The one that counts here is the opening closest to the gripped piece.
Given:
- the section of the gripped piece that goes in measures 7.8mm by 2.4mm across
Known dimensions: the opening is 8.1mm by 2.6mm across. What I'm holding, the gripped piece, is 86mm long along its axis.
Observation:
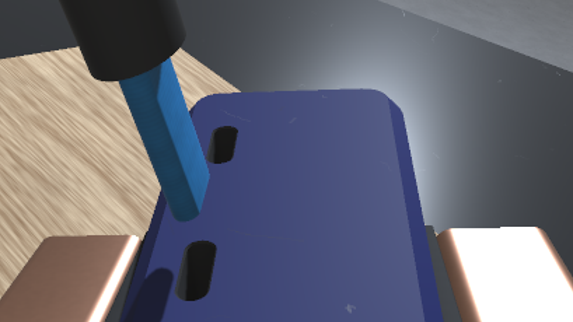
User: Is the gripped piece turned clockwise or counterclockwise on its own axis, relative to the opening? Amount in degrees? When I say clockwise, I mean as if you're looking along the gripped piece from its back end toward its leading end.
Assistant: 2° clockwise
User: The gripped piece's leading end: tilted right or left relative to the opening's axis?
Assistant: Right
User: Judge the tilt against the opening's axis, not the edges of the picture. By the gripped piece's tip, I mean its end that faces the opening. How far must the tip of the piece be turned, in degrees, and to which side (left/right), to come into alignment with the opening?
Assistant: 10 degrees, left
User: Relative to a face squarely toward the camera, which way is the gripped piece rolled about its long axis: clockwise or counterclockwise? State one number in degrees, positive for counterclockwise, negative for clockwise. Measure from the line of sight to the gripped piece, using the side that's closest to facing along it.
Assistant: -20
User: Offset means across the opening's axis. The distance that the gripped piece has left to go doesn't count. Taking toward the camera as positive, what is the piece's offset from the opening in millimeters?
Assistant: -4 mm
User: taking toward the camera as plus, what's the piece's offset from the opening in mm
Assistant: -4 mm
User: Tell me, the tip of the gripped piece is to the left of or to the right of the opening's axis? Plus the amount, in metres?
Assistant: 0.001 m right
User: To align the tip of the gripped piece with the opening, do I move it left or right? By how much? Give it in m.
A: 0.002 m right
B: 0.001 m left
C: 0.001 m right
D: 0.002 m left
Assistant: B
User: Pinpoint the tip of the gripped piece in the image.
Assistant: (192, 196)
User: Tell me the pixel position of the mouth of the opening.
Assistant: (196, 269)
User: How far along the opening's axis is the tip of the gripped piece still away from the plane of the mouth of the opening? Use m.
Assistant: 0.004 m
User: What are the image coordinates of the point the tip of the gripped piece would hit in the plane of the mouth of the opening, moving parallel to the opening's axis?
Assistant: (199, 238)
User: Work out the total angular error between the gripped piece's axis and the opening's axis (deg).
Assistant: 10
